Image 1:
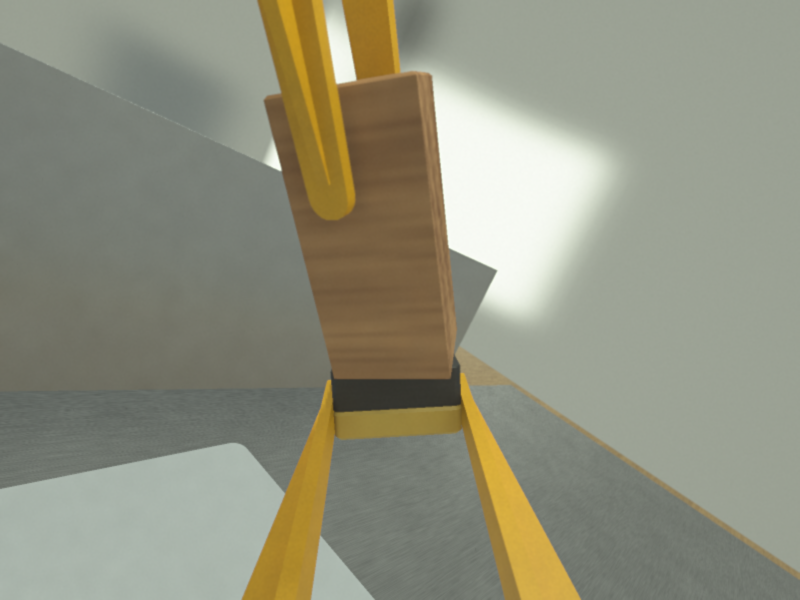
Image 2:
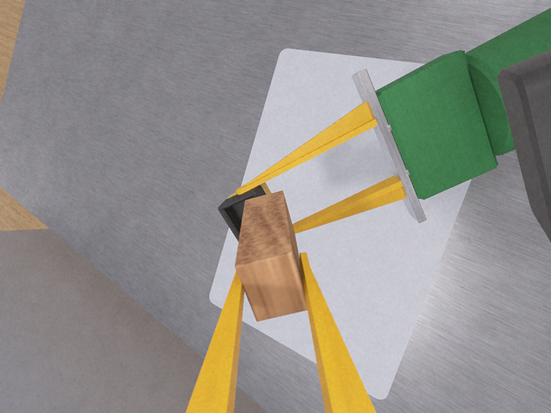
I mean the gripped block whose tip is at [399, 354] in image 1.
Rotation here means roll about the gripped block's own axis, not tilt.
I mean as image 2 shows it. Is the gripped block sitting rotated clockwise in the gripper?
No
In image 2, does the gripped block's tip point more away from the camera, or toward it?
Away
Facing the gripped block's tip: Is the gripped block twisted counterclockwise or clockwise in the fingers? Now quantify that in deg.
13° clockwise
